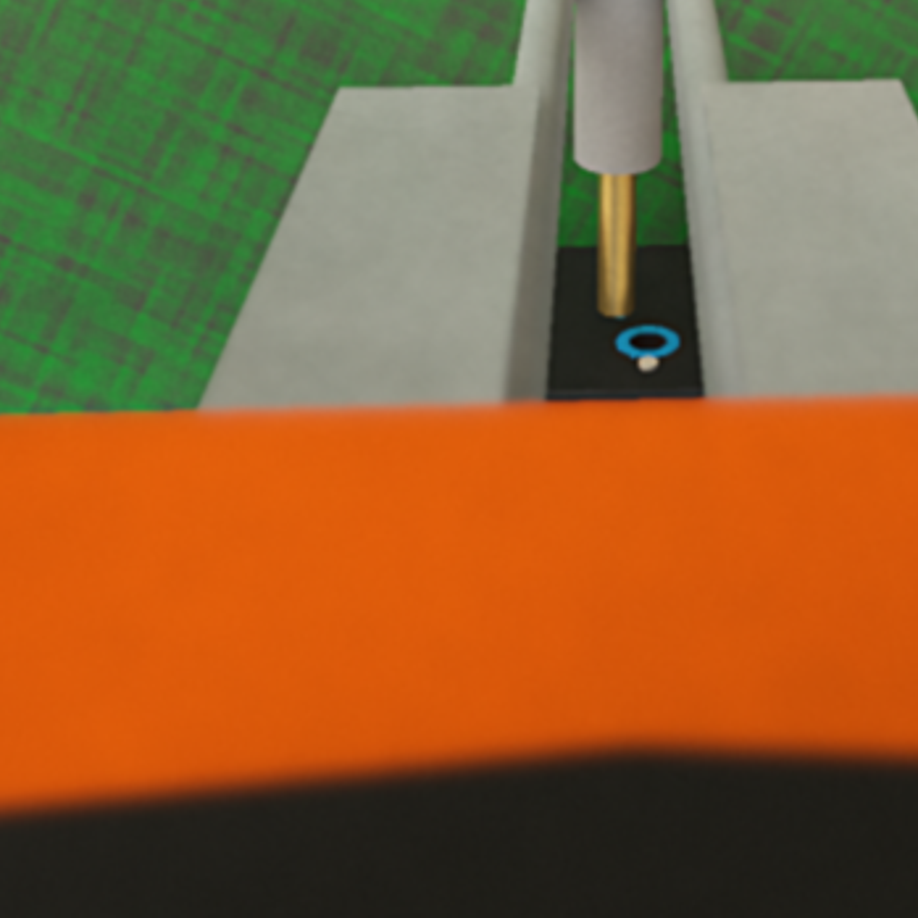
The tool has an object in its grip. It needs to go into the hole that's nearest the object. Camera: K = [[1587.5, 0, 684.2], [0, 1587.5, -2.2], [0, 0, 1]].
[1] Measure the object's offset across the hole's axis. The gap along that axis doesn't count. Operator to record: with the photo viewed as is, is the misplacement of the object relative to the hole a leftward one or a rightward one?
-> Leftward
